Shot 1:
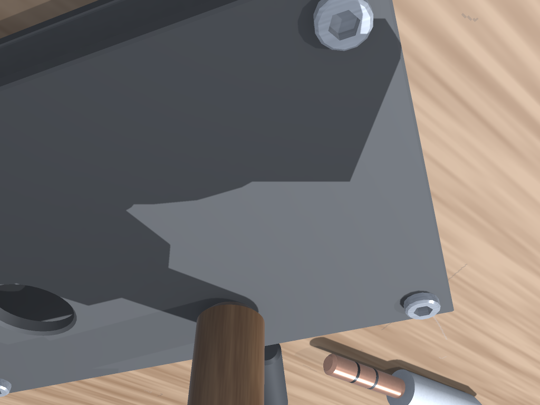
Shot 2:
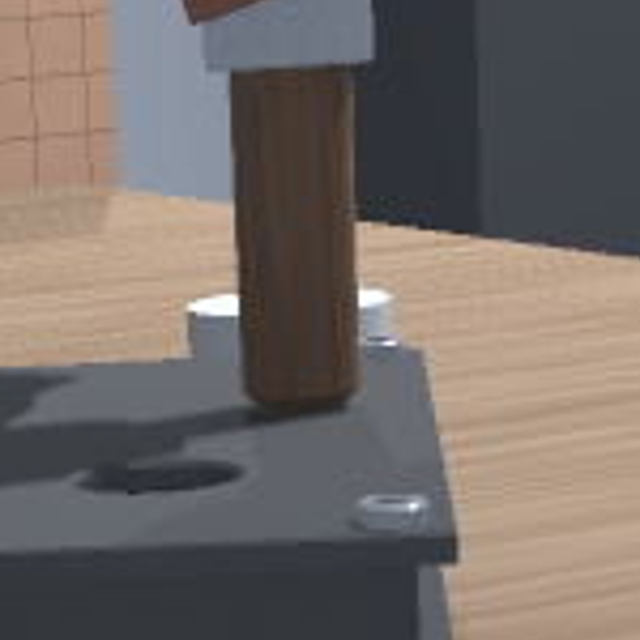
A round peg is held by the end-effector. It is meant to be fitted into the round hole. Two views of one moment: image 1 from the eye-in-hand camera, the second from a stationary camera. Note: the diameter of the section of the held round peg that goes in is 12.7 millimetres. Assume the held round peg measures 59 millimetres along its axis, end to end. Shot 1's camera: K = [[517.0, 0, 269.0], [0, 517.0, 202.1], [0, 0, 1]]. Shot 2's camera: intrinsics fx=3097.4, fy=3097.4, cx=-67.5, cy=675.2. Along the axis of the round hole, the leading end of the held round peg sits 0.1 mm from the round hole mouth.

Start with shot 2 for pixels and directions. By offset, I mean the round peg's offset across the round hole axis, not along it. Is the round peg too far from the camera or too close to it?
Too far from the camera, by 35.2 mm.
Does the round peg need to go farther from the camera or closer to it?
Closer to the camera, by 35.2 mm.
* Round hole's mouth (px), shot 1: (28,311)
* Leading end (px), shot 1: (231,314)
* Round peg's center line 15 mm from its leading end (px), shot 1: (226,390)
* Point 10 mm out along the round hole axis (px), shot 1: (10,360)
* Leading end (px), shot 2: (302,406)
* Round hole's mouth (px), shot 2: (155,475)
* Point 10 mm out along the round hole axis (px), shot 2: (150,374)
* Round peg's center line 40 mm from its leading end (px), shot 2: (287,28)
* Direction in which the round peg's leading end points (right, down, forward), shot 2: [0.07, 0.97, 0.24]
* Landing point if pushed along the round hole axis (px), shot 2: (302,407)
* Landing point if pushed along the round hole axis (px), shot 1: (231,313)
